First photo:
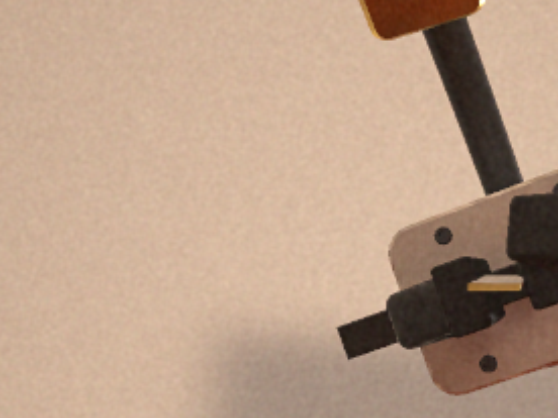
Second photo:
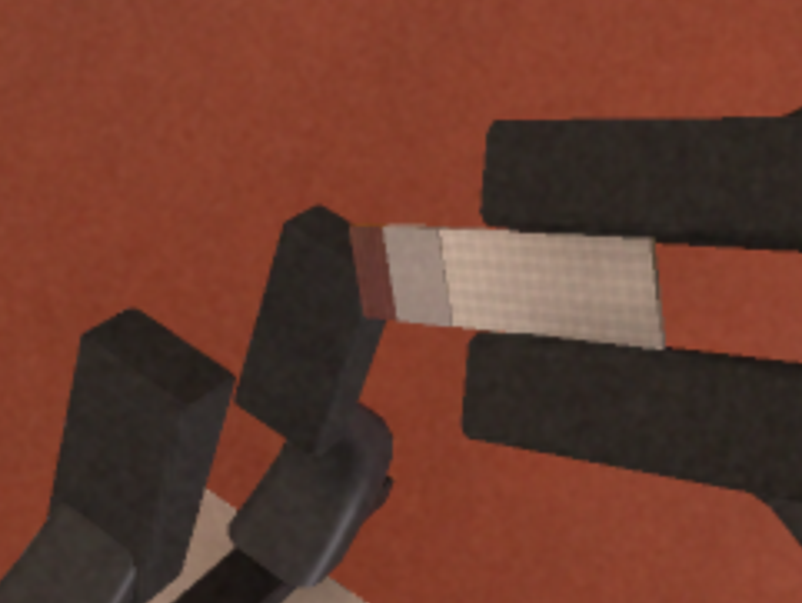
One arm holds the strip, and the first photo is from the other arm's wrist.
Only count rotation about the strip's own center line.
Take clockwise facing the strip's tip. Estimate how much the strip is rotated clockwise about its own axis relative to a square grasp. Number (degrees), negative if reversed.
20
